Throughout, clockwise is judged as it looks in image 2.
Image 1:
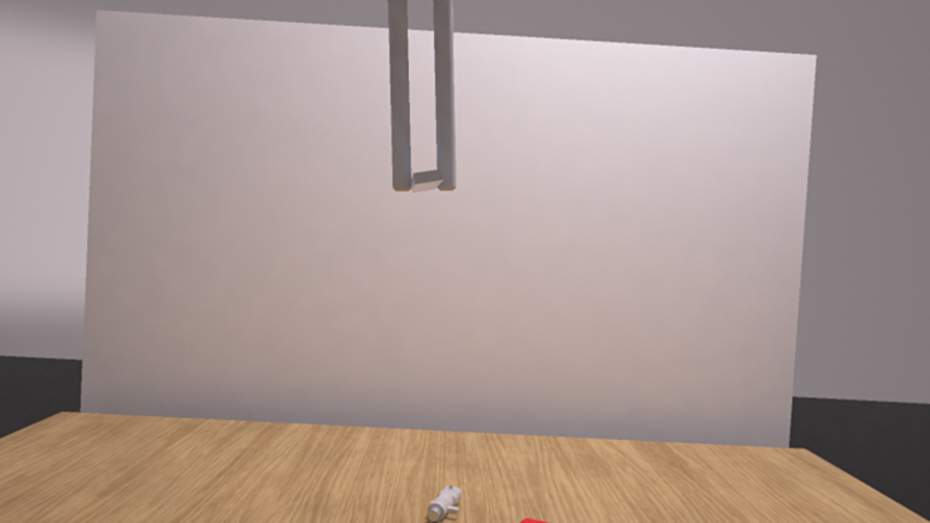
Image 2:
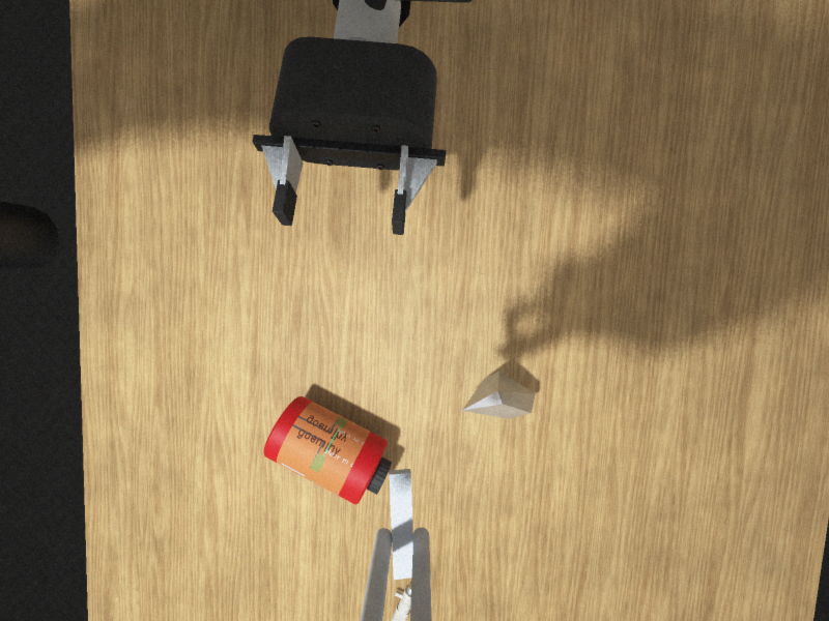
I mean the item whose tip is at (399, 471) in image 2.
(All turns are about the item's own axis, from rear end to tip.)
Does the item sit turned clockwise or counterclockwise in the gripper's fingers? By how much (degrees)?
Counterclockwise, 8°
